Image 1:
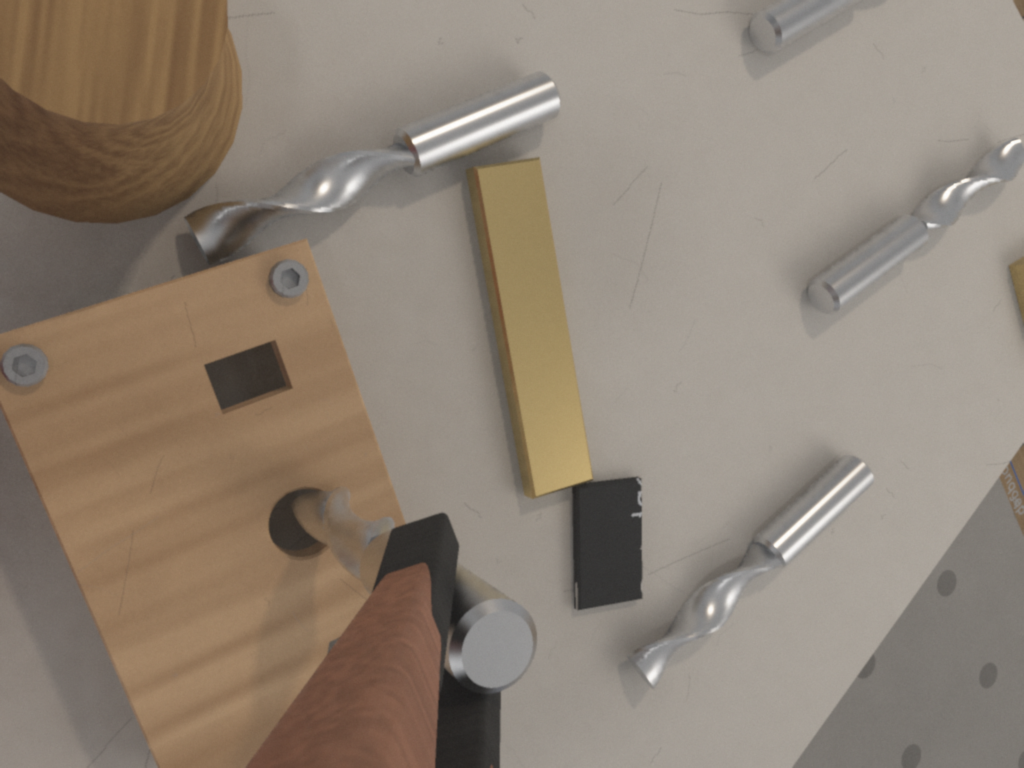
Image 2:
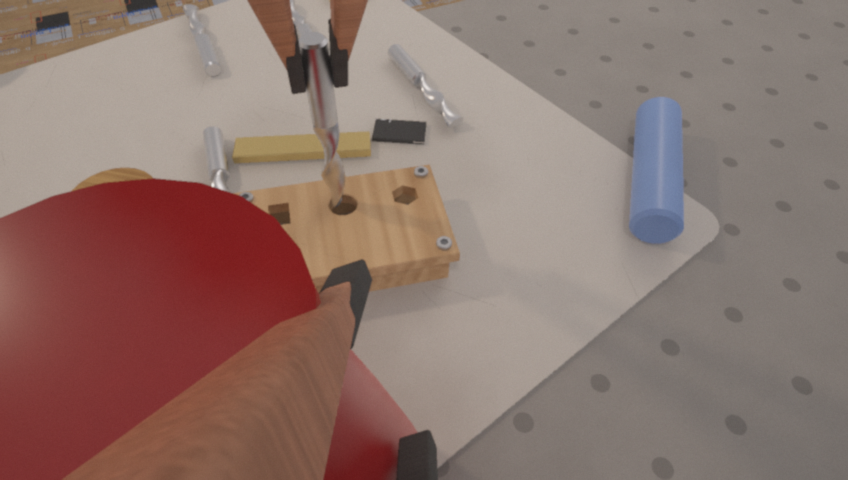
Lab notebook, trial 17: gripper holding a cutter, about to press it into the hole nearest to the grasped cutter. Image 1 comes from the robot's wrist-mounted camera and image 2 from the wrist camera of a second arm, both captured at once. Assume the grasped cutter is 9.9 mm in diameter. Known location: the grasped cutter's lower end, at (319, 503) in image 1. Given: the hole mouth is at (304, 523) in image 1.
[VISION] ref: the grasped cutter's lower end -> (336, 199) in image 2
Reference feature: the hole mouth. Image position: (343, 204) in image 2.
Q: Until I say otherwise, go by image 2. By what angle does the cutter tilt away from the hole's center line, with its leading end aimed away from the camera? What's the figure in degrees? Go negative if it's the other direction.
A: 0
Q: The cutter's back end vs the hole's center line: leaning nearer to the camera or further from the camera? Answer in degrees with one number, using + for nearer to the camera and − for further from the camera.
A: 0
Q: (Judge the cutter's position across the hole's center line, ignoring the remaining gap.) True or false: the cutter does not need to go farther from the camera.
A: True
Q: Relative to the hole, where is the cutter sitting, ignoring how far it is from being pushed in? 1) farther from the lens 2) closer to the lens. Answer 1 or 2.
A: 1
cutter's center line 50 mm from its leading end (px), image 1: (411, 578)
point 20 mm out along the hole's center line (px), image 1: (332, 550)
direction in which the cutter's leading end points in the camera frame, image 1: [-0.42, -0.08, 0.90]
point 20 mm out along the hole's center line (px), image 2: (338, 171)
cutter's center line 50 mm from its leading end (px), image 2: (322, 105)
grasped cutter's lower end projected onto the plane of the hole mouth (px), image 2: (336, 199)
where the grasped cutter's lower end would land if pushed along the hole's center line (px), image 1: (319, 503)
